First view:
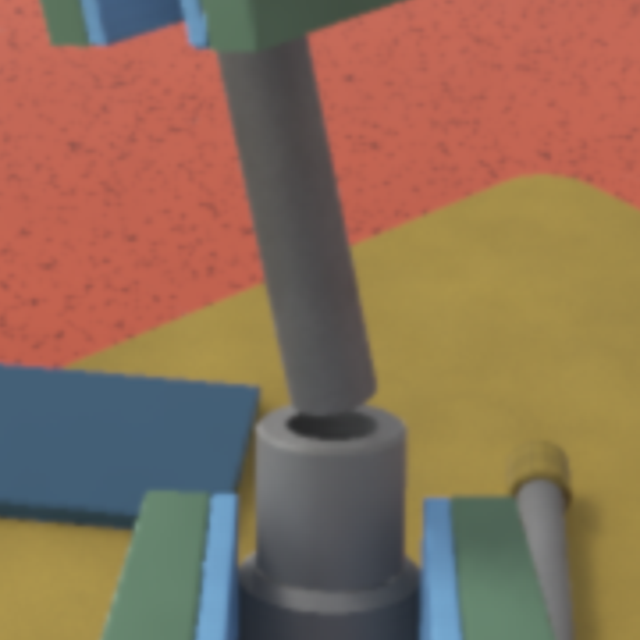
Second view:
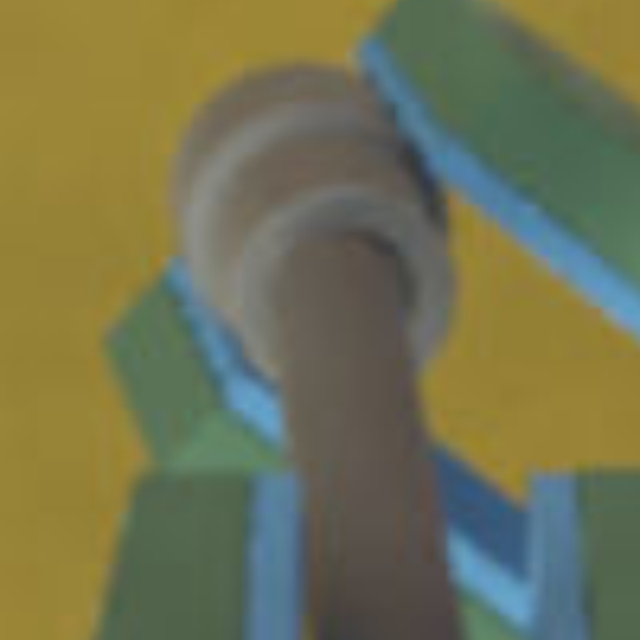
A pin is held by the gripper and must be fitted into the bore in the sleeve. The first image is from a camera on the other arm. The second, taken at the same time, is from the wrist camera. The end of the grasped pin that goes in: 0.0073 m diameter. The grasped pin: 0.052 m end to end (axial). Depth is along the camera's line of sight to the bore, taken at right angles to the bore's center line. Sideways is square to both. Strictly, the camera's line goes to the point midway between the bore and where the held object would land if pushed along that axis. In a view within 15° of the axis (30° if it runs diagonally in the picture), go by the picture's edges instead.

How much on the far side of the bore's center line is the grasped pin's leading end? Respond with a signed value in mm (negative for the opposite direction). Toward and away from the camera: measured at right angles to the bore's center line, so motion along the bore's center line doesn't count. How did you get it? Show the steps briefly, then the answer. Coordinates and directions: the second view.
The second view: tip at (333, 292), bore at (345, 298)
The first view: tip at (334, 394), bore at (332, 424)
Let g be the gap along the axis, d the offset away from the second view's camera, and s the offset to the right in the second view
s ≈ -0.5 mm
In the second view it looks -0.5 mm out along the axis: 0.31 g + 0.95 d = -0.5
In the first view it looks 2.5 mm out along the axis: 0.94 g - 0.3 d - 0.15 s = 2.5
Solving: g = 2.2 mm, d = -1.2 mm
Answer: -1.2

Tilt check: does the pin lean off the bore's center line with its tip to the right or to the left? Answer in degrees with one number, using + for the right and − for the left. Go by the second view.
7

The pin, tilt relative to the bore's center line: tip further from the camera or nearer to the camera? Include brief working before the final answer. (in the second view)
If it were straight, the pin would be seen about 18° from end-on
It's seen about 30° from end-on
Its back end leans 30 - 18 = 12° further from the camera, so its tip points nearer to the camera
Answer: Nearer

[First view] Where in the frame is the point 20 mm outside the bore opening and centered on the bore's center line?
(336, 187)

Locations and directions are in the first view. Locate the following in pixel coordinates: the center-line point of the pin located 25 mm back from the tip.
(276, 112)

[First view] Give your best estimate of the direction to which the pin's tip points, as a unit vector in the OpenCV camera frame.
[0.18, 0.93, 0.33]

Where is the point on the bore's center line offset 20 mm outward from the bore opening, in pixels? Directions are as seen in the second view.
(395, 414)

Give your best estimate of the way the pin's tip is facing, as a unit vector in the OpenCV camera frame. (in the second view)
[-0.09, -0.39, 0.91]

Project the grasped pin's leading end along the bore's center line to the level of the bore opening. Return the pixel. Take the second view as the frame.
(328, 281)

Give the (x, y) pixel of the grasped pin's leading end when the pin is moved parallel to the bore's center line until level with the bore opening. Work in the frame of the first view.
(333, 419)

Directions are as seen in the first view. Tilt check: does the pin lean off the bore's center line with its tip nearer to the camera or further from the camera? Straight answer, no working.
Further

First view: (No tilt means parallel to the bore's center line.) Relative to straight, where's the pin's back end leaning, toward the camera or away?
It's leaning toward the camera.
